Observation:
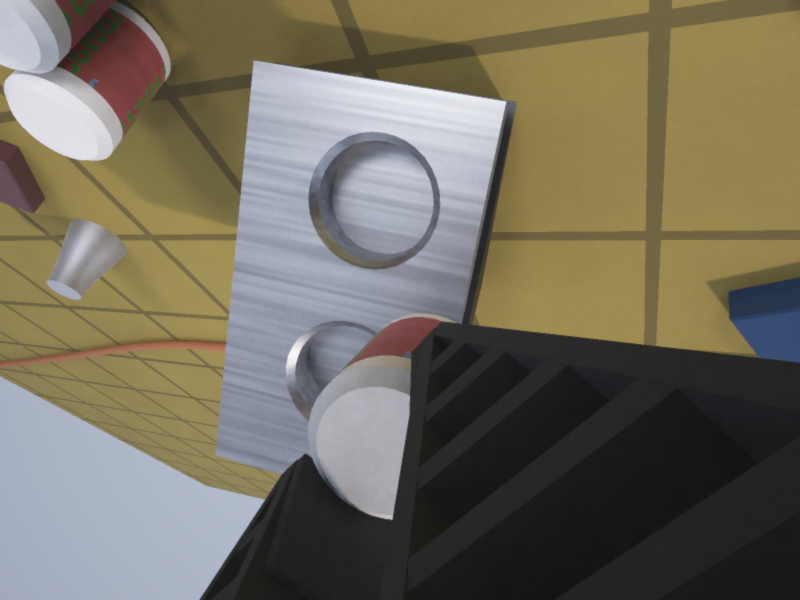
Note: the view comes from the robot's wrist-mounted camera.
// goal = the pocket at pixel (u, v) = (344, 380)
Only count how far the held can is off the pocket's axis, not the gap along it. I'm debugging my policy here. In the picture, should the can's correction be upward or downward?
Downward
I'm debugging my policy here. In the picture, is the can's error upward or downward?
Upward
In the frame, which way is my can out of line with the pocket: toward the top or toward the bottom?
top
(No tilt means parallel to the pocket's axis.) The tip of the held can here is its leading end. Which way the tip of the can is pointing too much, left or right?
It points too much to the right.
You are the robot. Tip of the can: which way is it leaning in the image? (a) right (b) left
a
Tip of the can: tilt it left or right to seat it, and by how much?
Left by 2°
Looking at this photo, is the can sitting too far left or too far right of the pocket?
It's sitting too far right.
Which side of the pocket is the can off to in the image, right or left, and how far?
Right, 21 mm
